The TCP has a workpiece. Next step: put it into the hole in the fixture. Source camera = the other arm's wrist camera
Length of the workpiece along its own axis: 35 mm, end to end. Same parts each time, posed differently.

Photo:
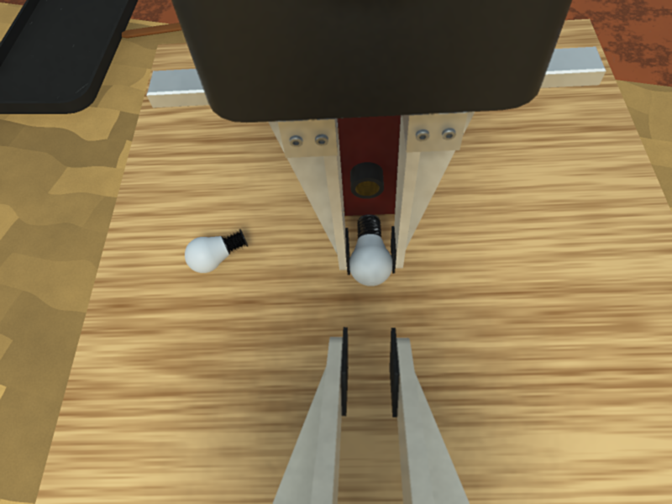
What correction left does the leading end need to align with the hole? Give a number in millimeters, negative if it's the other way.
0.0
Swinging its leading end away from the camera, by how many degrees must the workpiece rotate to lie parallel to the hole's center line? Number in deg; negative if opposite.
0
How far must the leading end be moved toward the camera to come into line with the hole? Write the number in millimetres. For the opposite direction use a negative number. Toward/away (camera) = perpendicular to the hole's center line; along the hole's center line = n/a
0.0

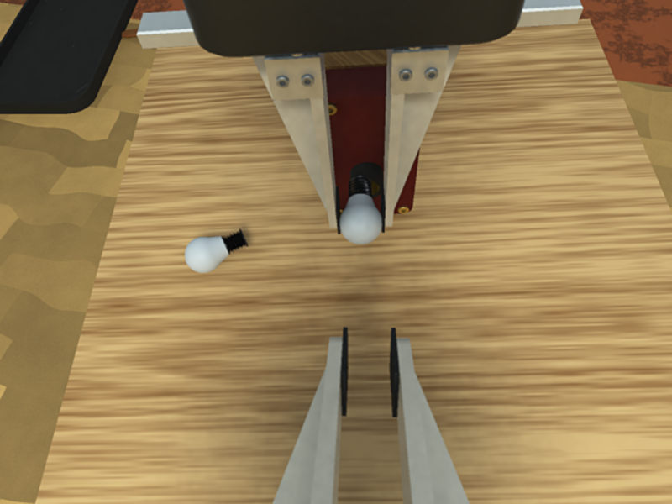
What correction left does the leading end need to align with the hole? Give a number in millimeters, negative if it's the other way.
-3.6
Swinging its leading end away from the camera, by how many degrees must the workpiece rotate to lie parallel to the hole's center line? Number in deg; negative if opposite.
0
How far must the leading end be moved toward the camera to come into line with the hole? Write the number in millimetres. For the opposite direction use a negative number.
-7.1

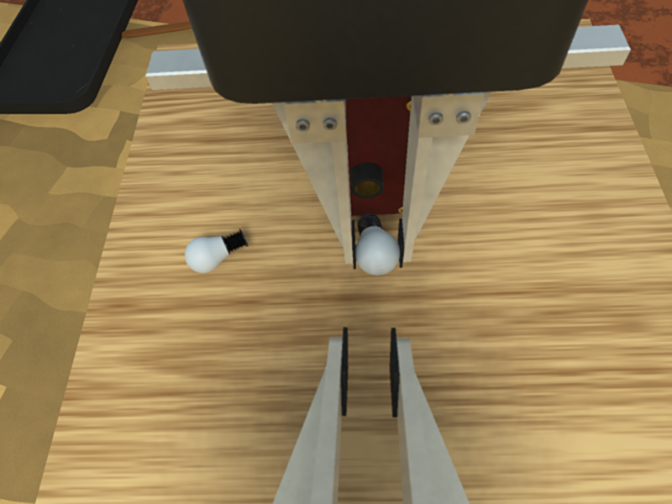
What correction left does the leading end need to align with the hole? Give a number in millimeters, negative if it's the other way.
-0.2
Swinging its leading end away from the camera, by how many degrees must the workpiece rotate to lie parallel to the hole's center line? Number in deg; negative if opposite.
-22
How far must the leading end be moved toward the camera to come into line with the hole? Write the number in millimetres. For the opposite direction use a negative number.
0.1

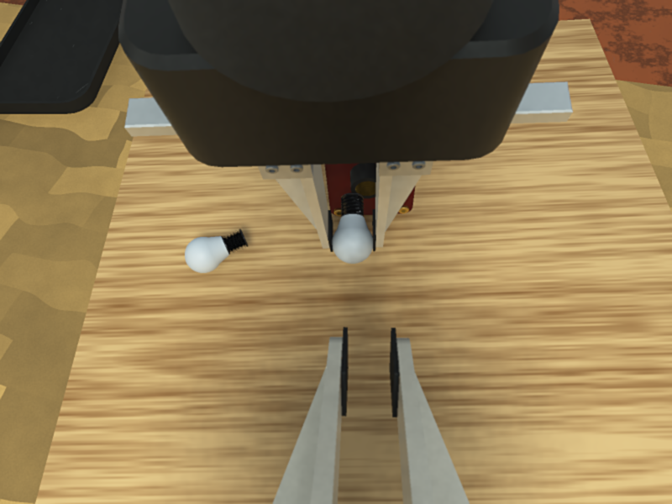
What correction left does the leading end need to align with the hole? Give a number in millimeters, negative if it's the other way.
-8.0
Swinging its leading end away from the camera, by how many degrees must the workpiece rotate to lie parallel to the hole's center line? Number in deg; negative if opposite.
12

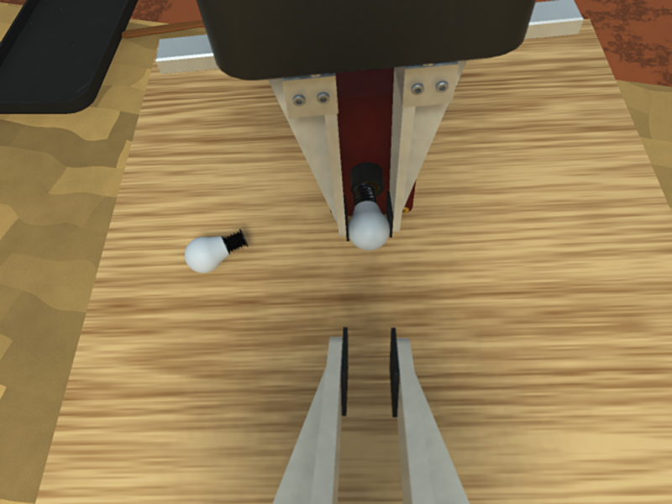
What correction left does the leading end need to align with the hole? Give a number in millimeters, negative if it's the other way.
-1.8

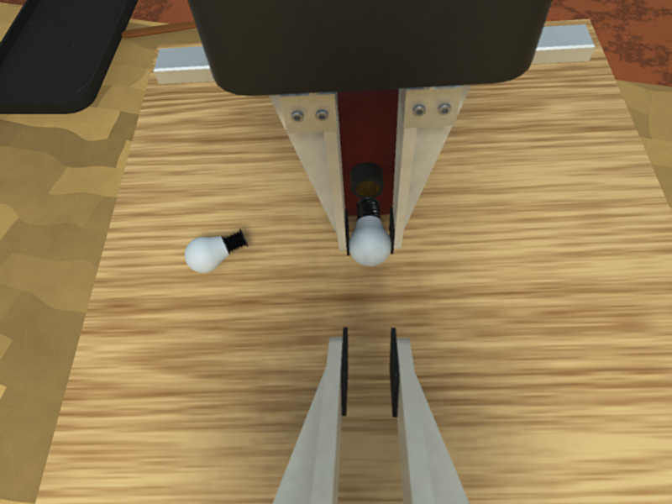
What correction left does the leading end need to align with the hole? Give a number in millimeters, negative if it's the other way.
0.0
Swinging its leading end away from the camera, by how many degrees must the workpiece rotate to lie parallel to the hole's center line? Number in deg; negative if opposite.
1
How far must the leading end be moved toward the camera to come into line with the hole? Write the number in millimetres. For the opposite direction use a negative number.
0.1

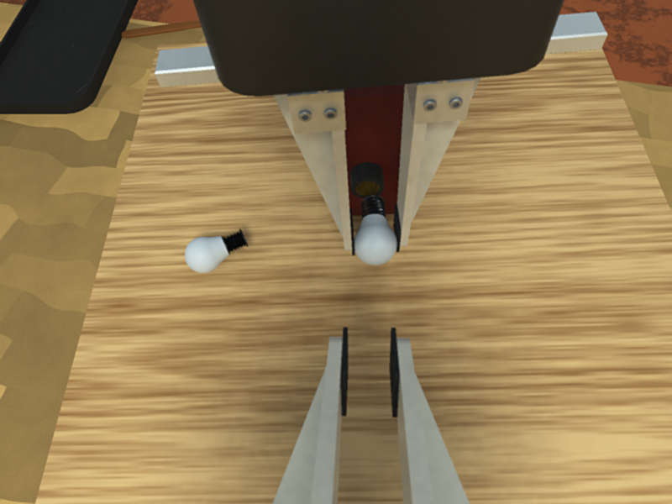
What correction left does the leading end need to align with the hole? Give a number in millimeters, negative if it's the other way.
2.6
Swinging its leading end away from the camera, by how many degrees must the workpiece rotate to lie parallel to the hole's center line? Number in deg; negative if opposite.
0
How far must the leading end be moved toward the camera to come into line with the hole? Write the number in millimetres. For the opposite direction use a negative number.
-3.1

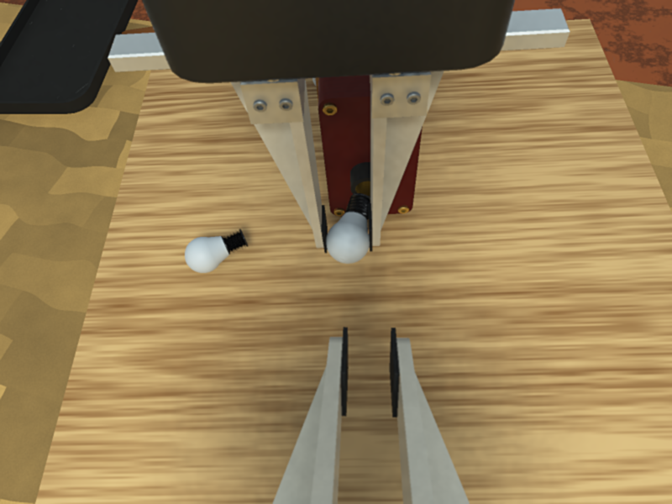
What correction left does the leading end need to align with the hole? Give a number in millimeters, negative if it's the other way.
-3.1
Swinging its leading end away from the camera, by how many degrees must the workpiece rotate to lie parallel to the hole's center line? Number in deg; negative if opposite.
0
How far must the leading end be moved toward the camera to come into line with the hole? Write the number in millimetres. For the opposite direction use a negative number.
-7.5
